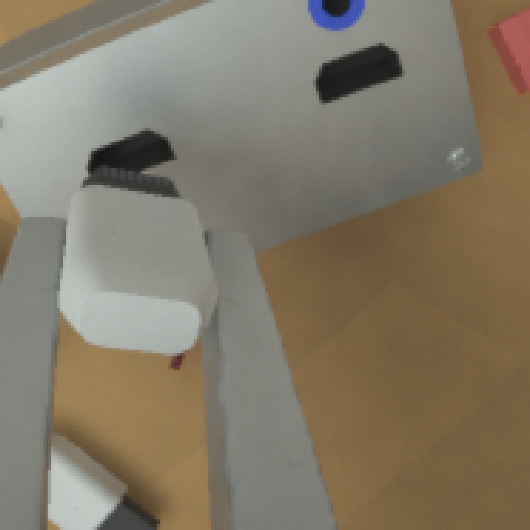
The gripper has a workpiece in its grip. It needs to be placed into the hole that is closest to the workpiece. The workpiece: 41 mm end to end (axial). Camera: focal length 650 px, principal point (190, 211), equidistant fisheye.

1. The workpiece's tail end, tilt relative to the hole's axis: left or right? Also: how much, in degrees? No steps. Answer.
3 deg right
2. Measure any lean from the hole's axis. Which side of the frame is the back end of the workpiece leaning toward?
Right
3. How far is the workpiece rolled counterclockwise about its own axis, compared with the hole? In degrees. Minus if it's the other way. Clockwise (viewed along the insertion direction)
-35
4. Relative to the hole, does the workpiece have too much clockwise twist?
Yes.
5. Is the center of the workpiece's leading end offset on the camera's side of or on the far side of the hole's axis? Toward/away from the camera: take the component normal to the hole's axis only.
Camera's side
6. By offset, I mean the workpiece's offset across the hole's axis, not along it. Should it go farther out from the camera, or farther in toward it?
Farther out from the camera, 2.1 mm.
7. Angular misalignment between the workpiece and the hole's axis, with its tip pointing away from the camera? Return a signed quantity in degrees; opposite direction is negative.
6
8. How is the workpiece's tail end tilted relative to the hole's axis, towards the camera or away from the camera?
Towards
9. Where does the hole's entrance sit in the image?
(127, 157)
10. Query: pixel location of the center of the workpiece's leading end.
(130, 192)
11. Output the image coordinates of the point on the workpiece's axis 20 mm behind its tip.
(134, 245)
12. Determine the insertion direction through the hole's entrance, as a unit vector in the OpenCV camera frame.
[-0.04, -0.52, 0.85]
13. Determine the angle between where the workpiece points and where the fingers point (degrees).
26
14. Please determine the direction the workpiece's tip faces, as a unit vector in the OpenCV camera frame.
[-0.11, -0.43, 0.89]
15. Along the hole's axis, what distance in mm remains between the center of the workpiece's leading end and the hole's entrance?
17.9 mm
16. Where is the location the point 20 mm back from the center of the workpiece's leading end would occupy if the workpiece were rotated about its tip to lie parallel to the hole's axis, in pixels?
(125, 256)
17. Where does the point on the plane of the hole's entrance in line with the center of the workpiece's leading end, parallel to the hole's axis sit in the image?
(134, 148)
